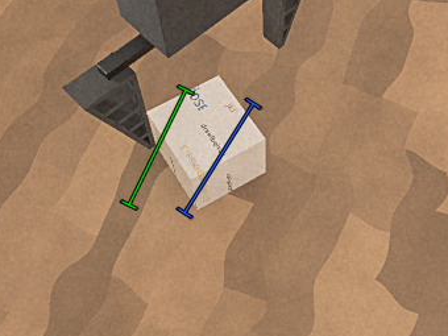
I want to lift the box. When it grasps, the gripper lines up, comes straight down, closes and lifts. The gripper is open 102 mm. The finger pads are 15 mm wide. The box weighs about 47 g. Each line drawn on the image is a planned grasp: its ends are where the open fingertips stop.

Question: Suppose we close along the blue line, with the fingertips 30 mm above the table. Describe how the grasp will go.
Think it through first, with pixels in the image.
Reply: Open fingertips: (184, 212) and (253, 103)
Way in: clear.
The fingers overlap it by 18 mm from their tips.
Width at the pads: 72 mm
Once gripped, the pads press on it about 15° from head-on.
Weight: about 47 g
Center of mass: (207, 142), 18 mm horizontally from the middle of where it's gripped
The pads can hold that.
Answer: It's held firmly, and lifts cleanly.
